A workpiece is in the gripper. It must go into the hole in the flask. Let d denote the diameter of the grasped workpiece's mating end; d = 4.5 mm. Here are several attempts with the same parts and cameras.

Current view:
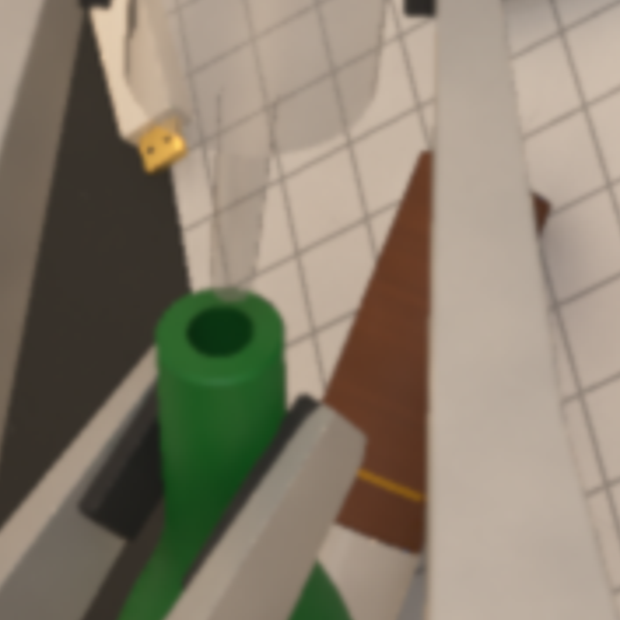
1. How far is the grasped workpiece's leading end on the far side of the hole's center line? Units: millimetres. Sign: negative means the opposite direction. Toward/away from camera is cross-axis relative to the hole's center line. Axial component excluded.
0
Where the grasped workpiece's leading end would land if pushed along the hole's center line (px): (233,331)
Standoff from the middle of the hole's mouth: 5 mm

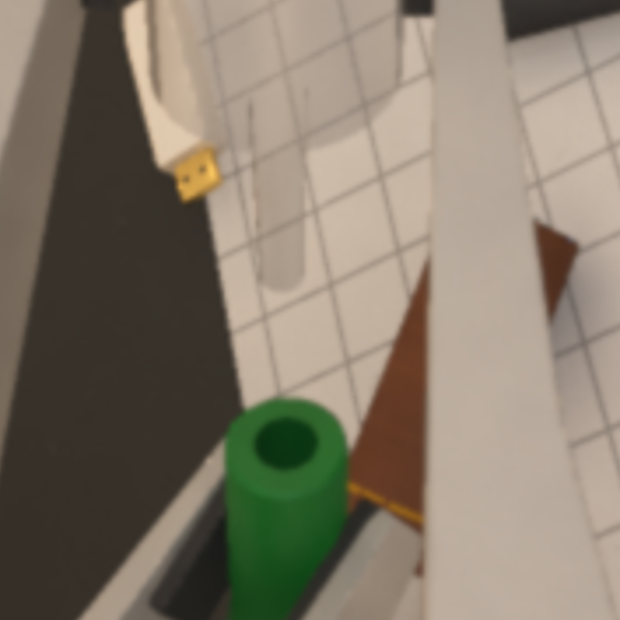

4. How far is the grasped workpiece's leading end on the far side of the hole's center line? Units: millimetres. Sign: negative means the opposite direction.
0

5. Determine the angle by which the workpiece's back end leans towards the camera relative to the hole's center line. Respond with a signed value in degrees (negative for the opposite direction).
0
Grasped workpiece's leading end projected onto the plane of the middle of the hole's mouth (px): (285,443)
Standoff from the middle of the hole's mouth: 21 mm

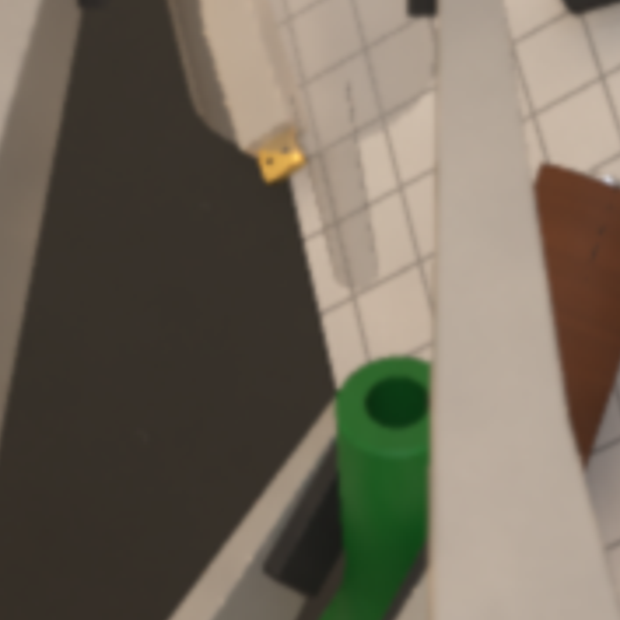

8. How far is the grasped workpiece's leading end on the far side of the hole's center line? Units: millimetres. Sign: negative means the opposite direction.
0
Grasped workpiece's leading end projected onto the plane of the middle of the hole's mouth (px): (364,400)
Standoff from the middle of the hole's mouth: 16 mm

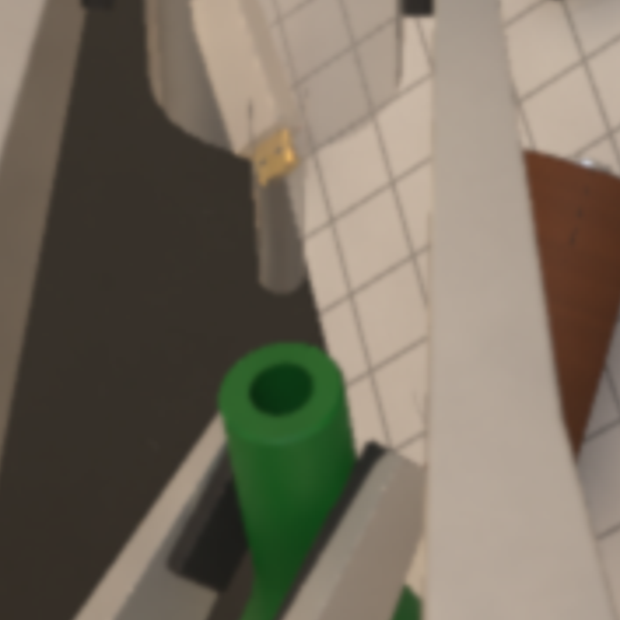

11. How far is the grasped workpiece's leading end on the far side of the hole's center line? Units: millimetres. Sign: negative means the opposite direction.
+1

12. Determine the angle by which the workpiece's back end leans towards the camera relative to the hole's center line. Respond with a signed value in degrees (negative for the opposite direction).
+1
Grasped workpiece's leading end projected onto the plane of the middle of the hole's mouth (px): (300,378)
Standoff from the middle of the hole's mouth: 12 mm

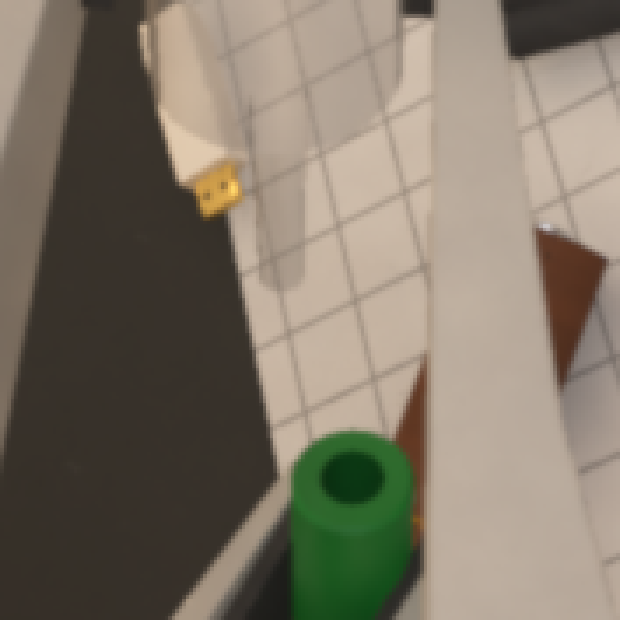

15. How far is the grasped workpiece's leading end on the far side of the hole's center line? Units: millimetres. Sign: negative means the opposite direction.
+3

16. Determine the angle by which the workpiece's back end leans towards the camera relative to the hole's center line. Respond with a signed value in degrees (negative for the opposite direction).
0
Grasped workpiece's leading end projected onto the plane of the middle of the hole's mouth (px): (286,453)
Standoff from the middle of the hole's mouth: 22 mm

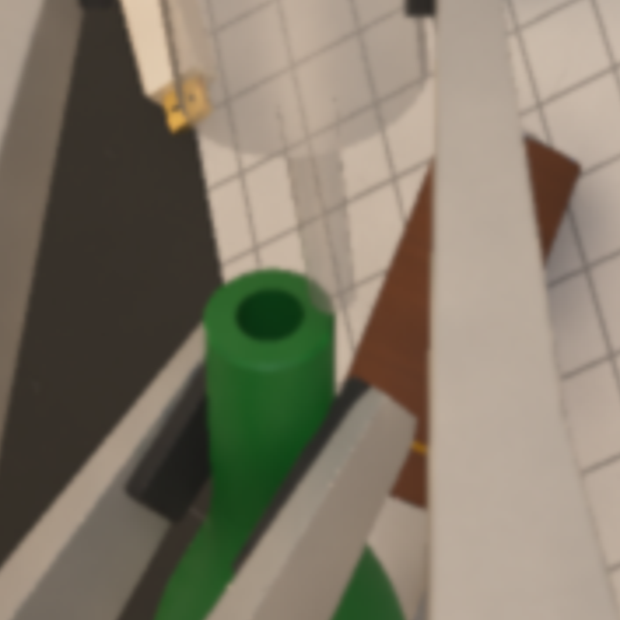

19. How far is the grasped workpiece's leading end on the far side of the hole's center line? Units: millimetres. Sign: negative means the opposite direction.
-1

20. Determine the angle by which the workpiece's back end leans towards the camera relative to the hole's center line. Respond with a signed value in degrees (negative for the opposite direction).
-4
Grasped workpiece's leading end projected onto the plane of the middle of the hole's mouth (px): (333,319)
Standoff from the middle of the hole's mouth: 3 mm

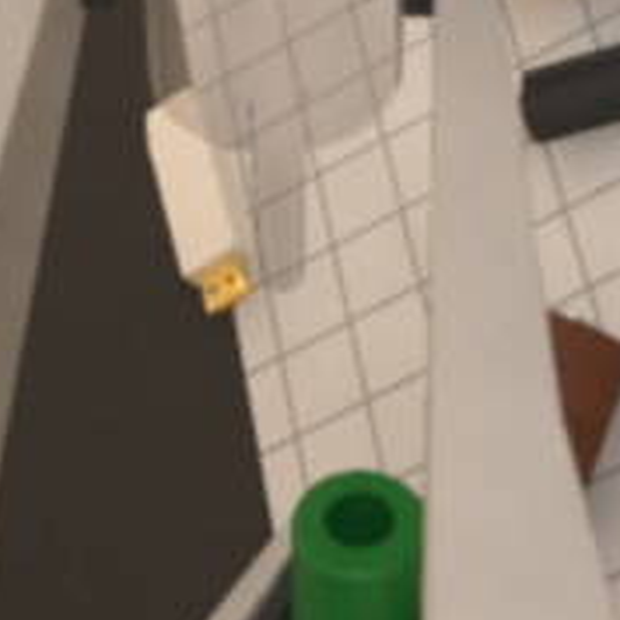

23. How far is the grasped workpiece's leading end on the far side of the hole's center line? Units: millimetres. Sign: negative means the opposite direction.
+14

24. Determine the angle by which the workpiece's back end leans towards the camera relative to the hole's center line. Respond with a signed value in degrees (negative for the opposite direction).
+4
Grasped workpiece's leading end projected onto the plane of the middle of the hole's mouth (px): (283,383)
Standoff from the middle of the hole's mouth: 12 mm

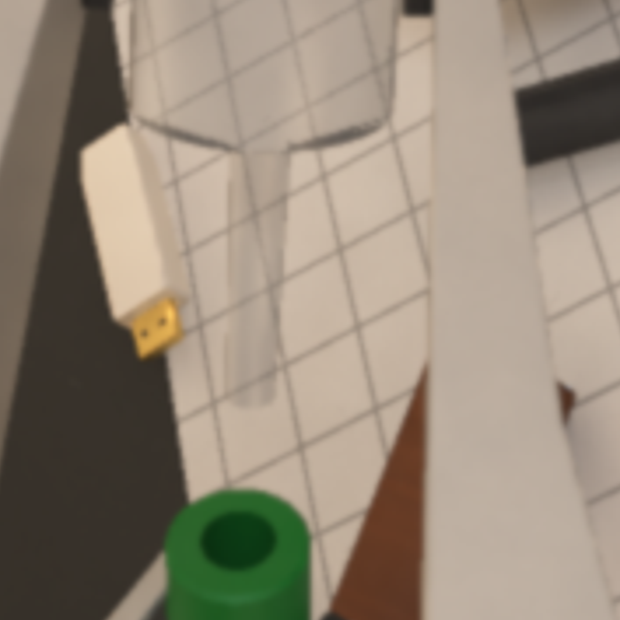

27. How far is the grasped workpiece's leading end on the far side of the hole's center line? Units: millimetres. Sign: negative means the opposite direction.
+6

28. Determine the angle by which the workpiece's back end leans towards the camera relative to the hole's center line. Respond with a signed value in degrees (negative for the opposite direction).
-16
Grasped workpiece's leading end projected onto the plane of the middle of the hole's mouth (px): (251,476)
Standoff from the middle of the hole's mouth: 8 mm
